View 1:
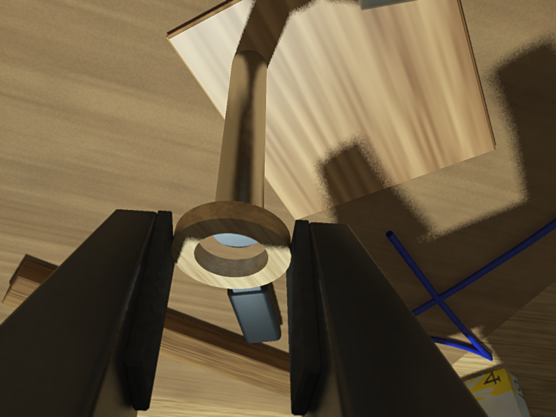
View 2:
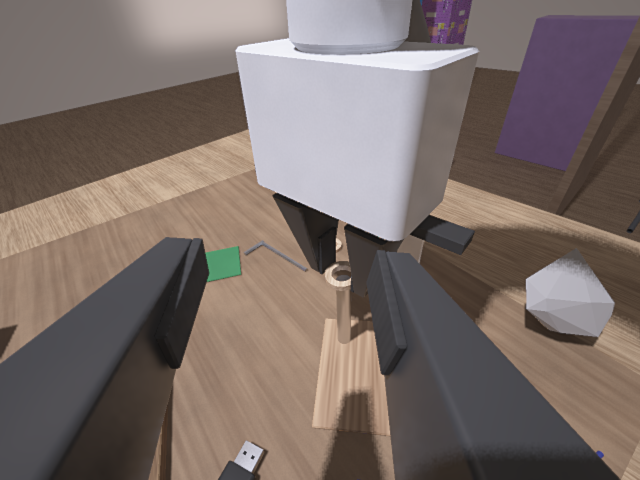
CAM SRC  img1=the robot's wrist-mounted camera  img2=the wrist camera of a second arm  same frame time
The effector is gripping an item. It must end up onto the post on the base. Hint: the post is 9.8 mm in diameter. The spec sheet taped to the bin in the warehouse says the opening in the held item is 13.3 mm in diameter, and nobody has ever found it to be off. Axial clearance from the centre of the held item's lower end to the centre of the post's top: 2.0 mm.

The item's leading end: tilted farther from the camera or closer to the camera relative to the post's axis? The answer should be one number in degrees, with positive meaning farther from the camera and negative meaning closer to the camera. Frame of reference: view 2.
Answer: 2
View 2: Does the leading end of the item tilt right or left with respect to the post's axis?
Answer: right
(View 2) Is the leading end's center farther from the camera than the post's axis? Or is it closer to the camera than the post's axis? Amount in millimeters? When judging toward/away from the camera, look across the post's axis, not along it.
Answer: farther, 0.4 mm
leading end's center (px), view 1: (233, 238)
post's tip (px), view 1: (237, 230)
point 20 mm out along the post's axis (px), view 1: (230, 323)
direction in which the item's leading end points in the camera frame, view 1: [0.02, -0.75, 0.66]
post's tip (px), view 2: (343, 280)
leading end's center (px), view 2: (342, 277)
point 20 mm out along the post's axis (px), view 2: (343, 256)
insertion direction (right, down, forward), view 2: [0.05, 0.78, 0.63]
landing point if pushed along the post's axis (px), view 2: (342, 279)
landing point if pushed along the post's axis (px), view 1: (233, 230)
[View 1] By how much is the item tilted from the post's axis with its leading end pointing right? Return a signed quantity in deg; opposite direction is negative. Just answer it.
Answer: 1
